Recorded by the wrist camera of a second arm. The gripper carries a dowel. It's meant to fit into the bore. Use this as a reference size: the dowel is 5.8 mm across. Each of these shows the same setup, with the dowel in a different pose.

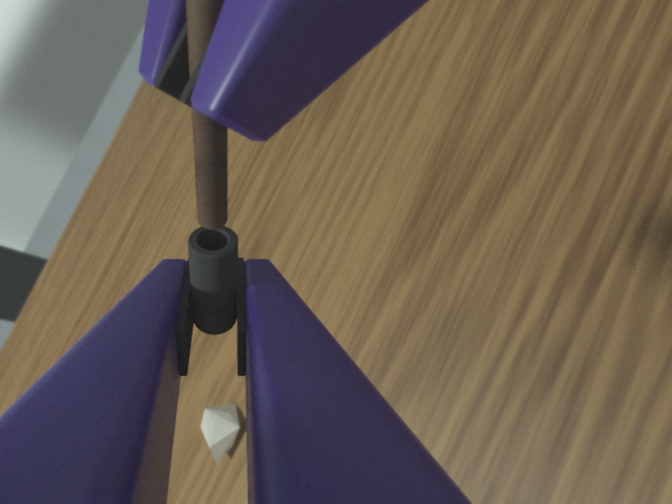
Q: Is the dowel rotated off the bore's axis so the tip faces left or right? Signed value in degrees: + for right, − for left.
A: 0
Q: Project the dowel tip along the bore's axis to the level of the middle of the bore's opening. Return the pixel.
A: (213, 238)

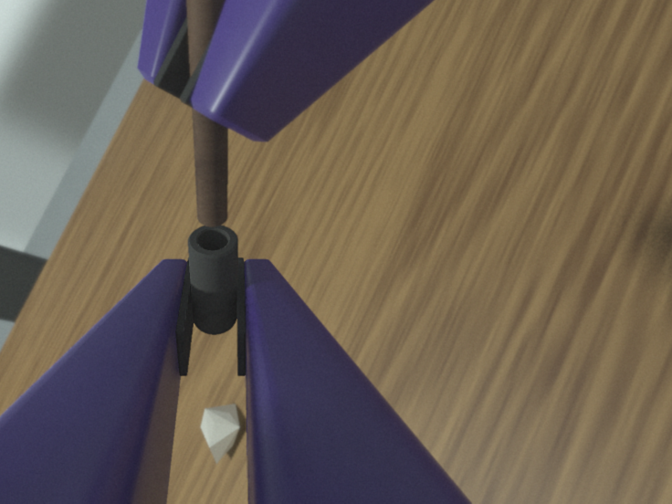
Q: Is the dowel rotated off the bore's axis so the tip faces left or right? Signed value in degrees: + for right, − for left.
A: 0
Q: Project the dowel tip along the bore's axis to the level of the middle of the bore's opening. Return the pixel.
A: (213, 239)

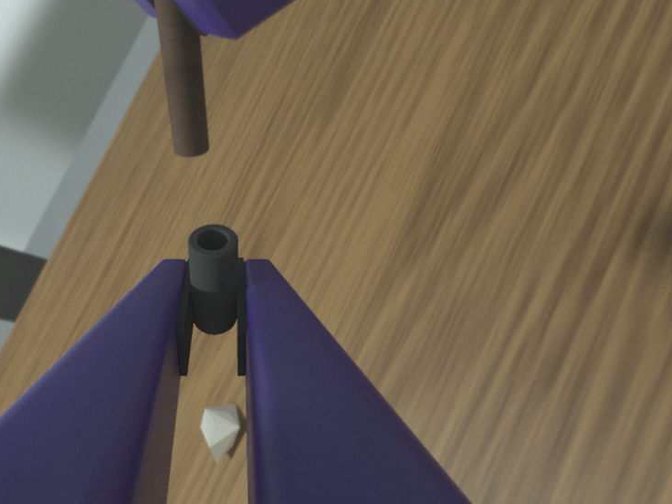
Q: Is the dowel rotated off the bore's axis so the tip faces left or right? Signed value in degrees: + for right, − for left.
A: 3
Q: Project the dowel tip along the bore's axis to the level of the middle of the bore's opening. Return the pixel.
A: (197, 246)
